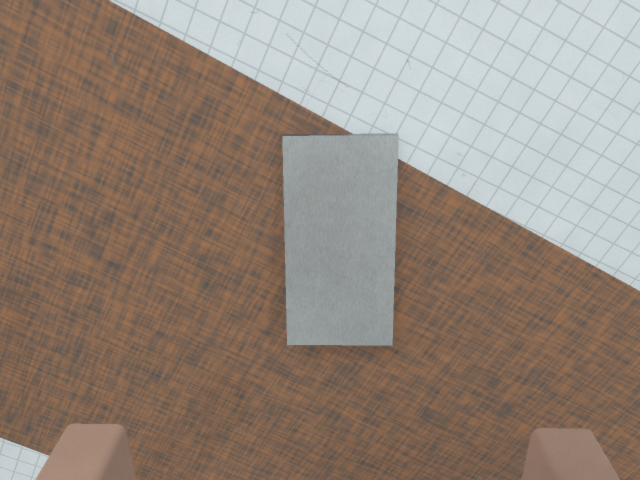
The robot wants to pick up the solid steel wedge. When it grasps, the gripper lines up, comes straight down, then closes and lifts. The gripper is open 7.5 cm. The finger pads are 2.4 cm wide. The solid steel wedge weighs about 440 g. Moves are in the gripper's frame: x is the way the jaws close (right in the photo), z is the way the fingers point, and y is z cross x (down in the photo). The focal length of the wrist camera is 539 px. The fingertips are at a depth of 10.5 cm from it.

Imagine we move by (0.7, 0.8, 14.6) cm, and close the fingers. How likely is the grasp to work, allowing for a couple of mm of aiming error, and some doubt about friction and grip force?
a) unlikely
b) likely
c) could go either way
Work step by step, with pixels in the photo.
Open fingertips: (259, 217) and (427, 218)
Their height above the table: 0.7 cm
Way in: clear.
The fingers overlap it by 0.6 cm from their tips.
Width at the pads: 4.9 cm
Once gripped, the pads press on it head-on.
Weight: about 440 g
Center of mass: (339, 264), 2.2 cm horizontally from the middle of where it's gripped
The pads can hold that.
Answer: b
